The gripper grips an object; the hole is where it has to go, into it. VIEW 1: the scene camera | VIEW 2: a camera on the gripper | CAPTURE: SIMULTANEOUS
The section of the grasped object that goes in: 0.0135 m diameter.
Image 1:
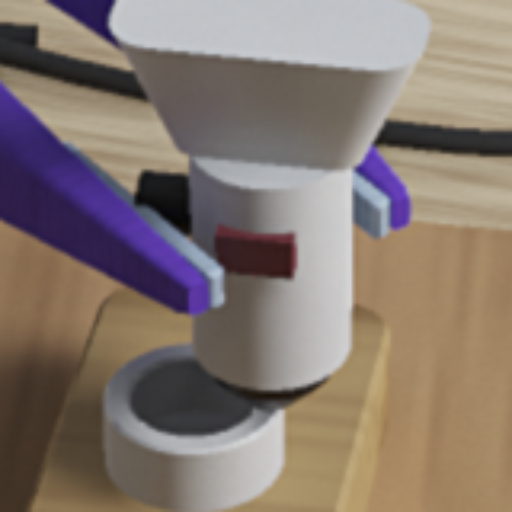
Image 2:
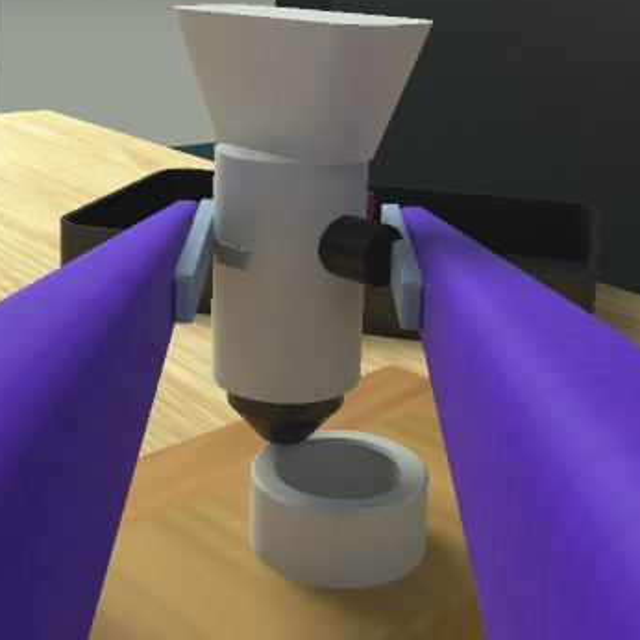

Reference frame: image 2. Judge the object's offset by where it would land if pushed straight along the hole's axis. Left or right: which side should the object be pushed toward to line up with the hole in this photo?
right
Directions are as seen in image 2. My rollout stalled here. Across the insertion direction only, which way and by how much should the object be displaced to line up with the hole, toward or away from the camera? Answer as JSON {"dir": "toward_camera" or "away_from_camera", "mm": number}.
{"dir": "toward_camera", "mm": 5.9}
